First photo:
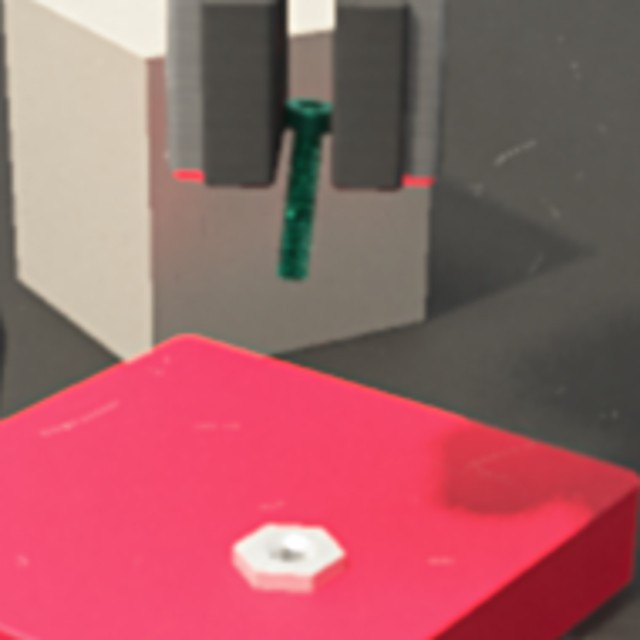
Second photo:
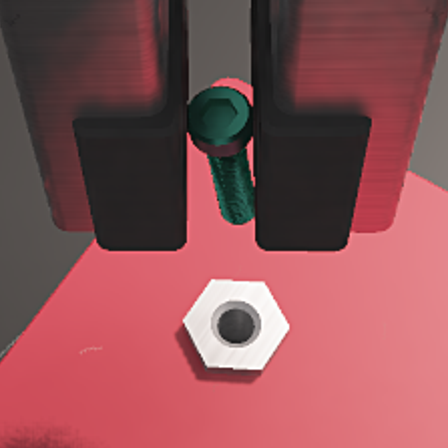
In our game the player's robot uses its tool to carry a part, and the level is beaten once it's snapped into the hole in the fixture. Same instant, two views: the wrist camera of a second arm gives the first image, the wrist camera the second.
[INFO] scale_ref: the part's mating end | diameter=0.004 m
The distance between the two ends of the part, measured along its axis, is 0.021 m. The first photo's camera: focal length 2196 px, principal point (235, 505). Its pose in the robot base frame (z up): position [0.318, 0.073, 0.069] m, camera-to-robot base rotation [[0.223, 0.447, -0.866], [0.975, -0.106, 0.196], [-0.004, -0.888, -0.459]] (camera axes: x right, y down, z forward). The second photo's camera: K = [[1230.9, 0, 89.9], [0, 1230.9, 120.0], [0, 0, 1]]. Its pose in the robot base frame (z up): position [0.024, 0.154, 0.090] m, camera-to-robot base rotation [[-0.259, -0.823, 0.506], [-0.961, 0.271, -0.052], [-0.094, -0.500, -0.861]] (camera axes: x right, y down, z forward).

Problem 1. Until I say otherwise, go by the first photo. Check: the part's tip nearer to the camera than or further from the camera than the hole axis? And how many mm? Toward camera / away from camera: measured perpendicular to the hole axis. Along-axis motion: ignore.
1 mm further

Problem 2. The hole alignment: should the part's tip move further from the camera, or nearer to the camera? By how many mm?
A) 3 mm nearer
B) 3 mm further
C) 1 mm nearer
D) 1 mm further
C

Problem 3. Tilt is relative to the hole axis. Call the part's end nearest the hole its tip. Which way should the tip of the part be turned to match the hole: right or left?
Right

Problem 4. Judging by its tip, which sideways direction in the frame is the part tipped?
Left
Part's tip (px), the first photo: (292, 276)
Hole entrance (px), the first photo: (289, 549)
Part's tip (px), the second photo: (238, 209)
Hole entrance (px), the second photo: (235, 323)
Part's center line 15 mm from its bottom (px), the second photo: (225, 144)
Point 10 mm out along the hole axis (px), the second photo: (236, 295)
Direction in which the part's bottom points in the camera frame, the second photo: [0.19, 0.47, 0.86]
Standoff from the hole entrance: 37 mm
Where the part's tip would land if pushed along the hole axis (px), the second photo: (236, 331)
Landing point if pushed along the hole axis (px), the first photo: (289, 545)

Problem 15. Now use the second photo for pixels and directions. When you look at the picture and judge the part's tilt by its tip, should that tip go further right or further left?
The tip should go further left.

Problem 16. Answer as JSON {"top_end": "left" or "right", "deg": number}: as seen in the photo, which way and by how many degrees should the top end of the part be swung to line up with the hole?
{"top_end": "right", "deg": 5.4}

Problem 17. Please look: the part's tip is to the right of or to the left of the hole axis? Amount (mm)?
0 mm
